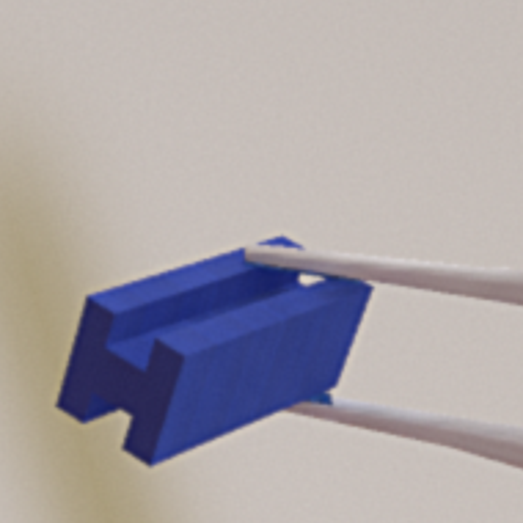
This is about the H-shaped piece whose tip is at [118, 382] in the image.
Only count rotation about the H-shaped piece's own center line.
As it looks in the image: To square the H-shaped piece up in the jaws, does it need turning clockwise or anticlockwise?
anticlockwise

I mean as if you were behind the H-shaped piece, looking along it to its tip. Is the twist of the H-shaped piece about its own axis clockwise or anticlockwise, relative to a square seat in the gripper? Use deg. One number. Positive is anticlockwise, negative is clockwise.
8
